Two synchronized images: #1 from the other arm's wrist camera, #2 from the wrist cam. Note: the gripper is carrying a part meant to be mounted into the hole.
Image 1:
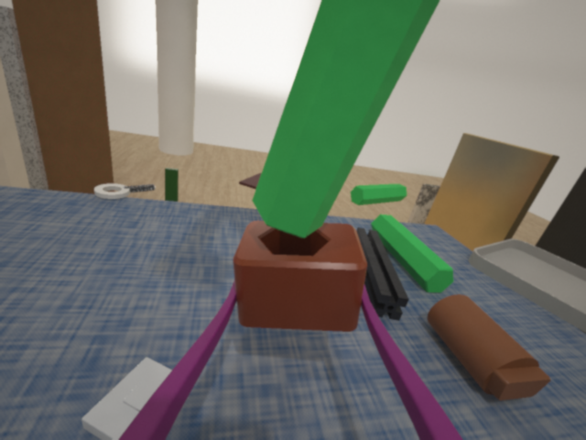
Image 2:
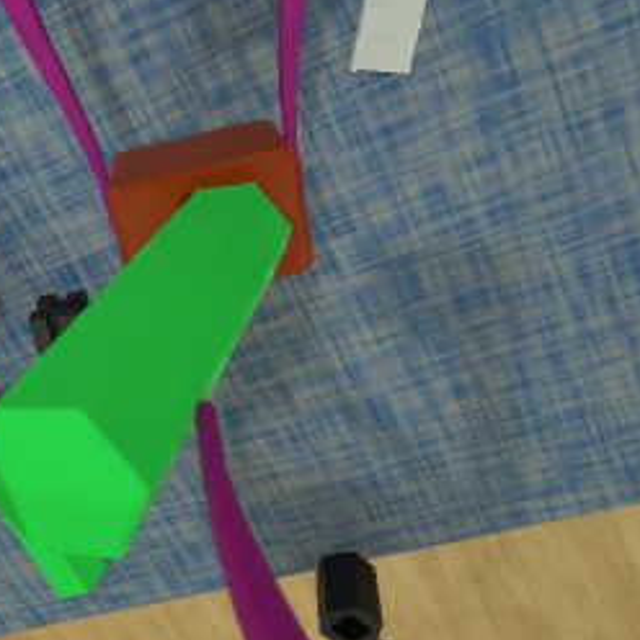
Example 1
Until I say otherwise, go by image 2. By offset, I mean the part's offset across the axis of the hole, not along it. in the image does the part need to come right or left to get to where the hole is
left

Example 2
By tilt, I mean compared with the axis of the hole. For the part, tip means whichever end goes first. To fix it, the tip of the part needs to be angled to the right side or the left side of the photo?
It needs to be angled to the left side.

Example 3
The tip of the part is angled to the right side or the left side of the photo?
It is angled to the right side.

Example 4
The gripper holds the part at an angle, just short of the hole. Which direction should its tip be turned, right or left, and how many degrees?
Left, 20 degrees

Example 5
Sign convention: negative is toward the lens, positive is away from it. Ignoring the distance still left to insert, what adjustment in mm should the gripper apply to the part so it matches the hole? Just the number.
4.9

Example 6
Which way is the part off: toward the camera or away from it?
Toward the camera, 4.9 mm.

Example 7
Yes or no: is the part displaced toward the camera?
Yes
